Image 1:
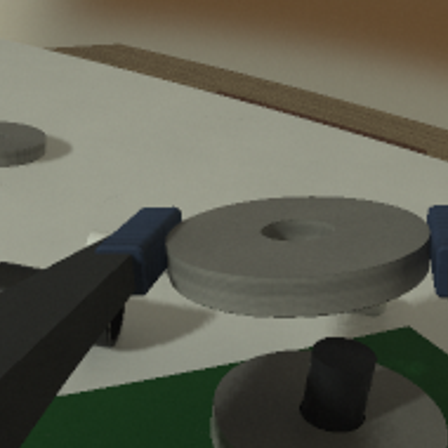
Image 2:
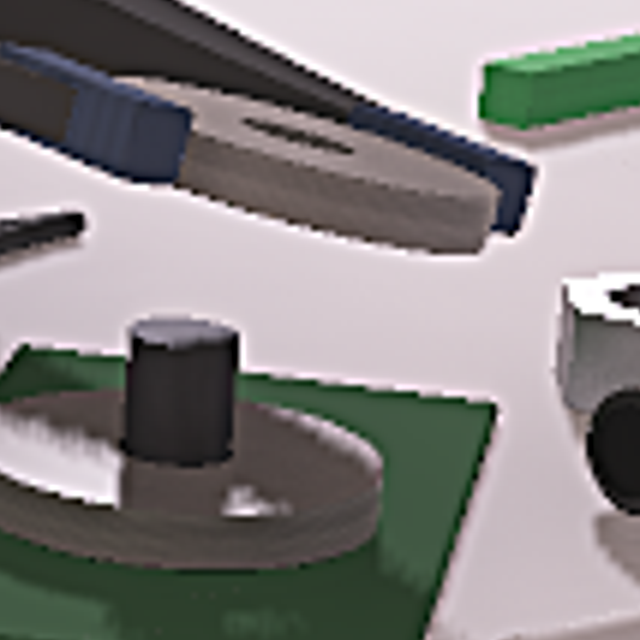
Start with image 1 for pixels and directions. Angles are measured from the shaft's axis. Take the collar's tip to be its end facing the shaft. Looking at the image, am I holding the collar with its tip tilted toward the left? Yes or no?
No
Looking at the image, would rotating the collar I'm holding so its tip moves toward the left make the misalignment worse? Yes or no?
No
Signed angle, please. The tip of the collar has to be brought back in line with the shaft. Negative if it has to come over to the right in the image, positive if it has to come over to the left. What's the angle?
12°
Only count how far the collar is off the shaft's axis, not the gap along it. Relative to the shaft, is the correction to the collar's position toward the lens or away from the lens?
Toward the lens
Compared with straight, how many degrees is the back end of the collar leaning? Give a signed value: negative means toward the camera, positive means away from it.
+3°
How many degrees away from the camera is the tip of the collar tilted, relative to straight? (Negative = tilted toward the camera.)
-3°
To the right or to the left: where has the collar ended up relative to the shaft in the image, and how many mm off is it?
To the left, 11.6 mm
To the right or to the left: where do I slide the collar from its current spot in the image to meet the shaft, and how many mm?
To the right, 11.6 mm
